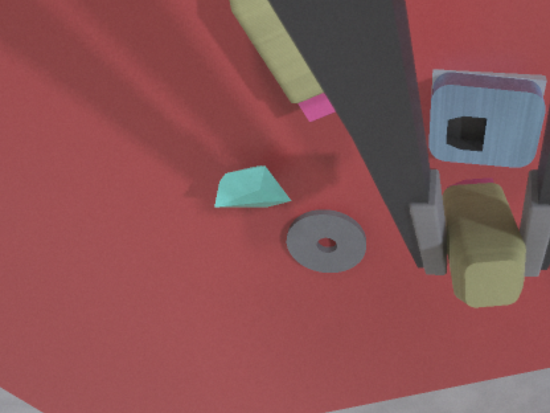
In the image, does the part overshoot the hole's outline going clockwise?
No.
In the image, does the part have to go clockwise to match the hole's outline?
Yes.
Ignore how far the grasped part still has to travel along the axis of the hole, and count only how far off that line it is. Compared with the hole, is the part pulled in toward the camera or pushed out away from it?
Pulled in
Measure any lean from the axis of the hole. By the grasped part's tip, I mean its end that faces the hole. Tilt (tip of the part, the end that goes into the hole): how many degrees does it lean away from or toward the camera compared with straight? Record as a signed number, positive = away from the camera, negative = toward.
8°
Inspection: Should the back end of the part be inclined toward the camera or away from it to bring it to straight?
The back end should be inclined 8° away from the camera.
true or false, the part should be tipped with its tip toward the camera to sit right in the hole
true
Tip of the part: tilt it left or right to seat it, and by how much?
Right by 7°
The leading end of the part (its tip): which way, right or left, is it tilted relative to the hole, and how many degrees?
Left, 7°
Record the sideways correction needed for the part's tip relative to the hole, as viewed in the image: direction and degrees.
Right, 7°
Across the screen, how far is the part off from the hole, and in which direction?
1.4 mm to the right
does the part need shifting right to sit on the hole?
no
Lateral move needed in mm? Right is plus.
-1.4 mm
